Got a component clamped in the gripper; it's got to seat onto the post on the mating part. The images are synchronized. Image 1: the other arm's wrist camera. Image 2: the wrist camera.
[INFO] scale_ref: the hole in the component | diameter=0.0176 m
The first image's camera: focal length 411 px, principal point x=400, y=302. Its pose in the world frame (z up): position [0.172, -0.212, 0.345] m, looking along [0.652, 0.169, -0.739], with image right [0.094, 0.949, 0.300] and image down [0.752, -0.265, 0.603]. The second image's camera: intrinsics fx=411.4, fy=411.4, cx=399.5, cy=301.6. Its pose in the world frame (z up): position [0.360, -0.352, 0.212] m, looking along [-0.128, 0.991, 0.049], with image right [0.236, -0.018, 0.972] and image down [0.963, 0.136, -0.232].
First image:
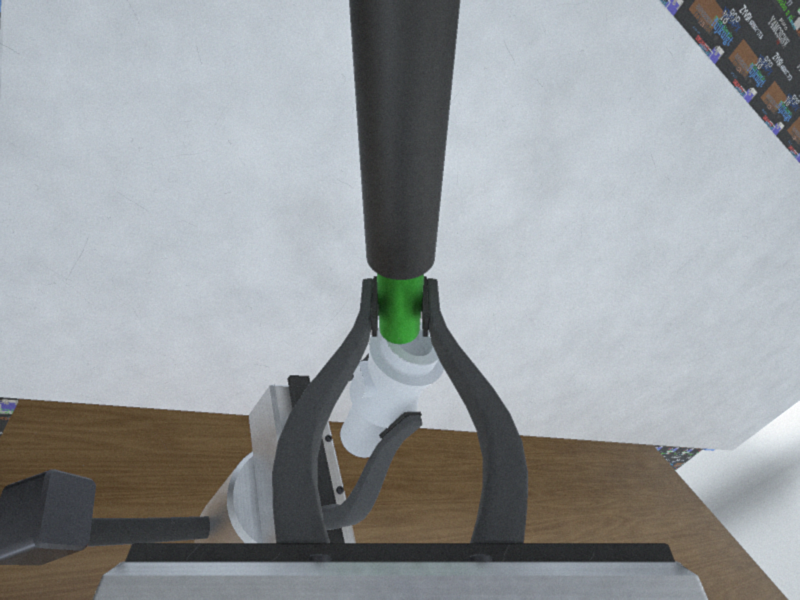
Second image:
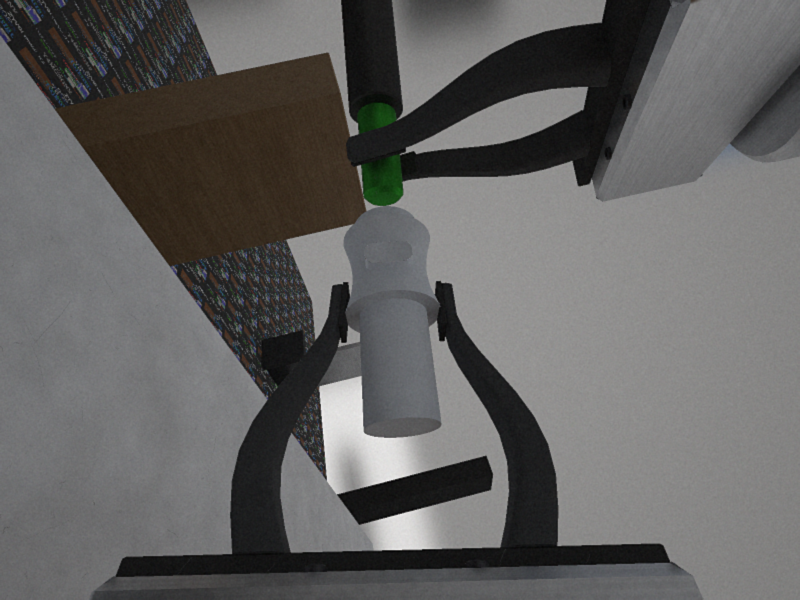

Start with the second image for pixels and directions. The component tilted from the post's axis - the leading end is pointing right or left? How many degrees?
0°
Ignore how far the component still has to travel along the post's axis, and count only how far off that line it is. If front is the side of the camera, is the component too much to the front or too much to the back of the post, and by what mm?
Too much to the back, 7 mm.
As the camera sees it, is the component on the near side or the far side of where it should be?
the far side
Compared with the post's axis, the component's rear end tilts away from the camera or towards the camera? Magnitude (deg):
towards, 19°
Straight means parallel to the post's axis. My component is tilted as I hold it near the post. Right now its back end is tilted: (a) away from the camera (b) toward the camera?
b
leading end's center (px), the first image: x=414, y=340
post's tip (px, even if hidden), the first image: x=399, y=330
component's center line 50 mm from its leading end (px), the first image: x=380, y=402
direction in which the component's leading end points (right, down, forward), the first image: [0.33, -0.70, -0.63]
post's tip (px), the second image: x=383, y=199
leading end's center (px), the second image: x=385, y=227
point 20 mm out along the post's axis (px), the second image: x=387, y=244
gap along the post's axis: 10 mm
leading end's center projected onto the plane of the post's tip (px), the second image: x=383, y=206
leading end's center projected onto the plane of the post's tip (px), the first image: x=415, y=326
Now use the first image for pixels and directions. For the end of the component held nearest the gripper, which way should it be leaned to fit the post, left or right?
right
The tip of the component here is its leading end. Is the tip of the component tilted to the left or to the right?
The tip is tilted to the right.
